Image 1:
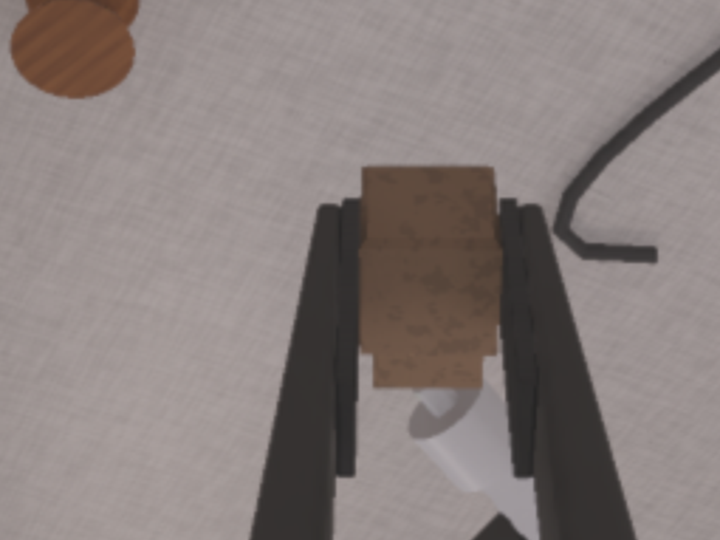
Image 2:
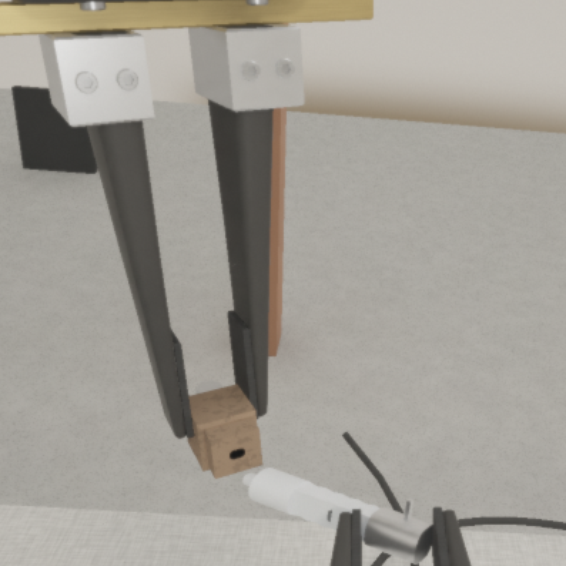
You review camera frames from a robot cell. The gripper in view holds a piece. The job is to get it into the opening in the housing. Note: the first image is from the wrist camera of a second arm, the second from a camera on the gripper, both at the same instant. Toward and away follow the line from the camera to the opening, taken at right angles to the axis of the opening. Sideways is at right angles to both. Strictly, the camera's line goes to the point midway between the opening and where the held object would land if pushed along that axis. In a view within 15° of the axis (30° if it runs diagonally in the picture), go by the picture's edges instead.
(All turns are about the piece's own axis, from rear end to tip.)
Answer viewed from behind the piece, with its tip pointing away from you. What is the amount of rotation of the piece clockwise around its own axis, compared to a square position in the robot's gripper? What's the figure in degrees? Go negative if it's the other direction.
+21

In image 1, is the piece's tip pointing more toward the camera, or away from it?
toward

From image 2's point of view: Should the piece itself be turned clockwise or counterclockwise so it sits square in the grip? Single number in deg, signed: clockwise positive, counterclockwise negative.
-21
